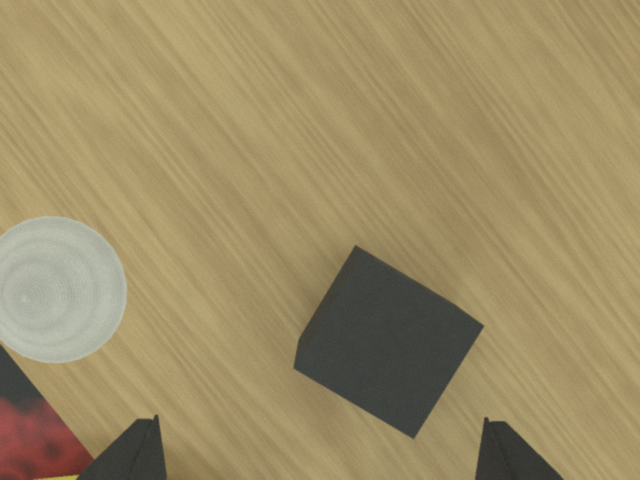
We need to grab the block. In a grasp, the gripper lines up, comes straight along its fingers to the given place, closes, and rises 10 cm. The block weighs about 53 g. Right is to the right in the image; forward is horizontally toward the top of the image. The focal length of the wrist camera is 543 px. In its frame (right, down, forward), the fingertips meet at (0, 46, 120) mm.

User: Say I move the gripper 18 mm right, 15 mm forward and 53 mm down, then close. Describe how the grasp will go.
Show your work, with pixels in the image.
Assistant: Open fingertips: (268, 327) and (490, 328)
Their height above the table: 23 mm
Way in: clear.
The fingers overlap it by 16 mm from their tips.
Width at the pads: 55 mm
Once gripped, the pads press on it head-on.
Weight: about 53 g
Center of mass: (381, 333)
The pads can hold that.
Answer: It's held firmly, and lifts cleanly.

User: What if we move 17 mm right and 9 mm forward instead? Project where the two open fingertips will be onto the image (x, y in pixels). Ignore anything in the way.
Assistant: (238, 406) and (556, 408)

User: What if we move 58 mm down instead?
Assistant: (214, 367) and (428, 368)

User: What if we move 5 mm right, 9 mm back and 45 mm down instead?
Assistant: (223, 411) and (452, 412)
